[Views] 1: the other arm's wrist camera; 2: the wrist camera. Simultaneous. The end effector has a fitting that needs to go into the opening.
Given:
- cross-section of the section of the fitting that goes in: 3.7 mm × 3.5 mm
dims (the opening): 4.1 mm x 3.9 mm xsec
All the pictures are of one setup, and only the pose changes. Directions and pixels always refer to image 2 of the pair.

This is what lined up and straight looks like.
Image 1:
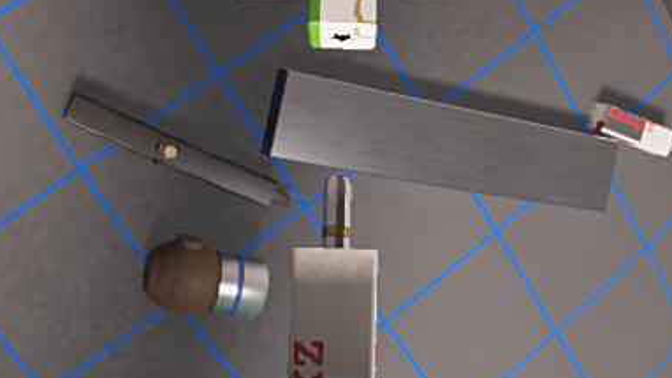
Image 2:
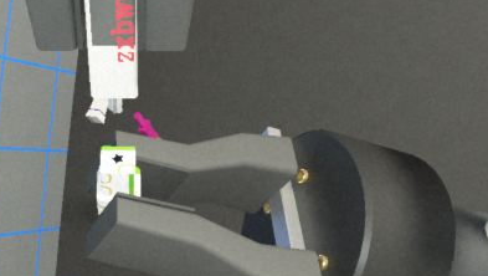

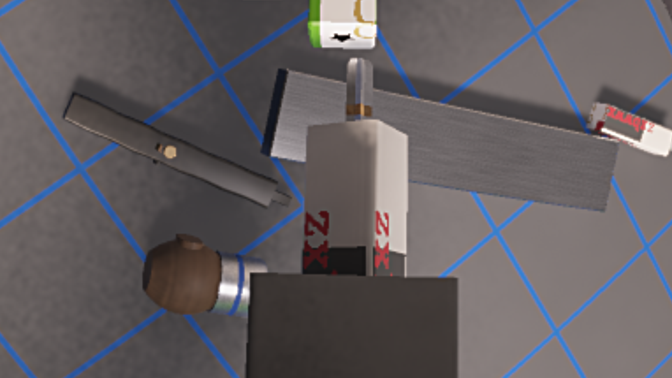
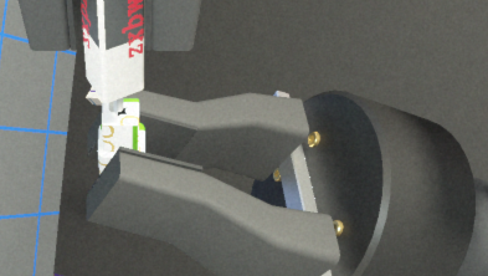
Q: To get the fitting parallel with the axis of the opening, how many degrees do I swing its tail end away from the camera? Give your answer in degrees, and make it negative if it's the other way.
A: 0

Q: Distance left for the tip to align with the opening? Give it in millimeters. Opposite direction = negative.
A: -1.2

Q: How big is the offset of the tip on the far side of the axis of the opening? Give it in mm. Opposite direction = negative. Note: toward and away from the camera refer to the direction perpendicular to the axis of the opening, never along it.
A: -2.5

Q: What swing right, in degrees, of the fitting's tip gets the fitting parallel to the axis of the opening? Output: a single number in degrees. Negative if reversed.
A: 0

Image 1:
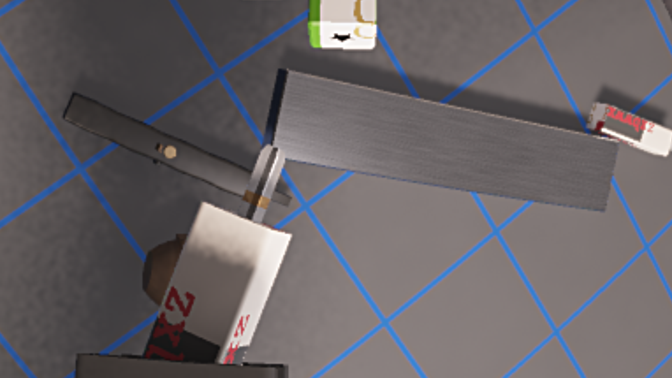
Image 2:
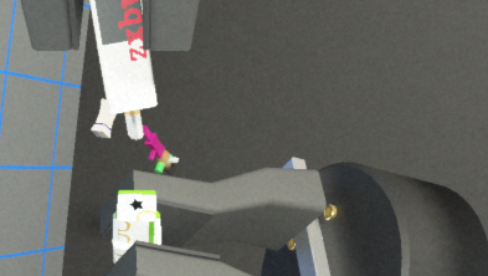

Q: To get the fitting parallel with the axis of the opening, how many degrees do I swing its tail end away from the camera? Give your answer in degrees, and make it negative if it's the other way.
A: -19

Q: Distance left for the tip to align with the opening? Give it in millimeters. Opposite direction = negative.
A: +0.1

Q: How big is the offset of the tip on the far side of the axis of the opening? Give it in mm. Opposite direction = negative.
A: +8.6

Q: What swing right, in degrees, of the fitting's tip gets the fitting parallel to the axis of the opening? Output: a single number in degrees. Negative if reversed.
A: -8

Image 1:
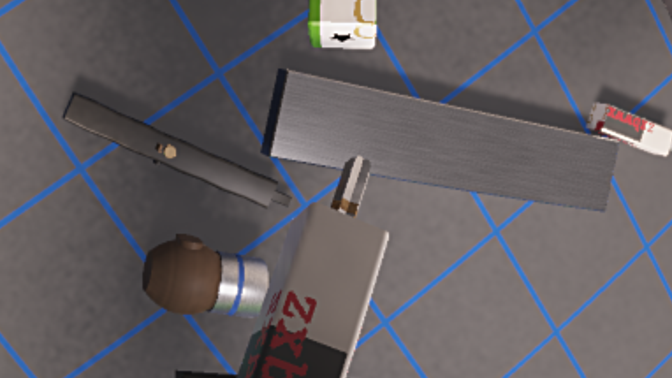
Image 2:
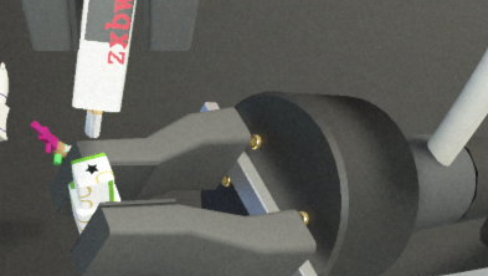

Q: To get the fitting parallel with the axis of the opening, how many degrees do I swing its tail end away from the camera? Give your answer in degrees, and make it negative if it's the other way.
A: -18

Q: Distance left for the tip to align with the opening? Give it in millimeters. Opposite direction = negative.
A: +0.8

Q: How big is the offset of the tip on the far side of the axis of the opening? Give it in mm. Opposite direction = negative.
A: -3.0

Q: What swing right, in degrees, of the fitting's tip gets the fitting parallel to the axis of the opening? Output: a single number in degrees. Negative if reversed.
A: +10
